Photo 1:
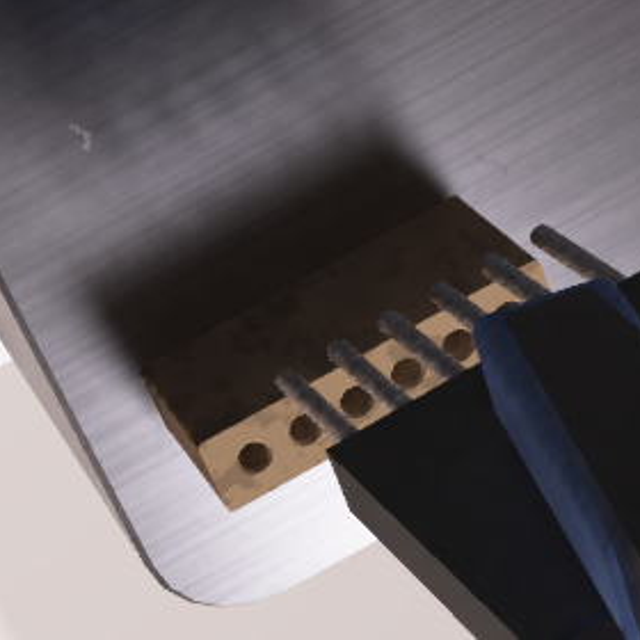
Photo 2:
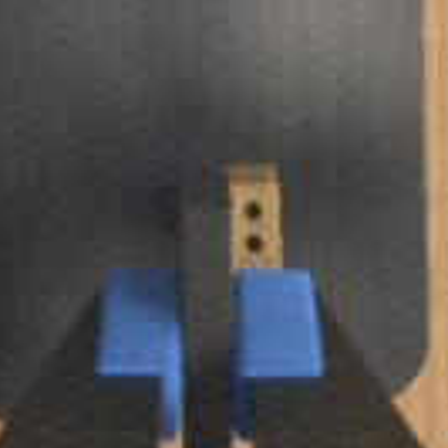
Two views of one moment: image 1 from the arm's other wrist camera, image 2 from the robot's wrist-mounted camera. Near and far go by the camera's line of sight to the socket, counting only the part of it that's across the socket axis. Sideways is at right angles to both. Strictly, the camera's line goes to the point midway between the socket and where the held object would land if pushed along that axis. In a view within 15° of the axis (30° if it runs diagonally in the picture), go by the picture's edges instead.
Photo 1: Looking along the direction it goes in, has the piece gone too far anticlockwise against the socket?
No

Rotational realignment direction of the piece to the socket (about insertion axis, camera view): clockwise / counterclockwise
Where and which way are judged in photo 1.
counterclockwise

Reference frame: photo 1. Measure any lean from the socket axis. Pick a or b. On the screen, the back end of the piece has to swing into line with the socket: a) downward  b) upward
a

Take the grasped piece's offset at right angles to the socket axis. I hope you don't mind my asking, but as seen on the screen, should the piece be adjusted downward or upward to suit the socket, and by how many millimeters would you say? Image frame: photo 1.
Downward, 5 mm

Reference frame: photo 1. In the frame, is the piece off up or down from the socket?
up

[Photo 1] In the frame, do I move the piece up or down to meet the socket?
down

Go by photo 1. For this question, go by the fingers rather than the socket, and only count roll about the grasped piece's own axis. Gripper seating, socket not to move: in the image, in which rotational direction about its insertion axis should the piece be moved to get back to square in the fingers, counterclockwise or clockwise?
Clockwise

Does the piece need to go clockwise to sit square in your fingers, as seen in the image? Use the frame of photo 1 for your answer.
Yes

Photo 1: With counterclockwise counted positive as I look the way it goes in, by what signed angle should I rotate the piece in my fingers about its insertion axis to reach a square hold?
-2°
